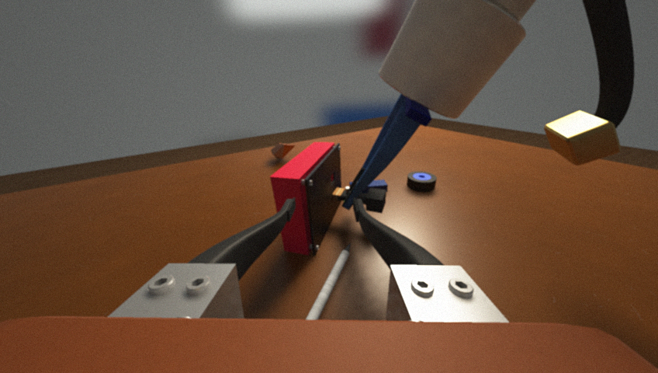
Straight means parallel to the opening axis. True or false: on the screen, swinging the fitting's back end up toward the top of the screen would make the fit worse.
False
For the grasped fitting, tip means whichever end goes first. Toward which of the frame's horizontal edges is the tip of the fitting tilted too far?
Toward the top edge
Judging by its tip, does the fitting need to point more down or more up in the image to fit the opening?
down
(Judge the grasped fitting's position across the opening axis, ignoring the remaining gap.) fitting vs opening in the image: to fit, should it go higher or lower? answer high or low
high
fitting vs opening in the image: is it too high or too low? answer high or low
low
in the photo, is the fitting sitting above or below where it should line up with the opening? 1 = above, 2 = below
2
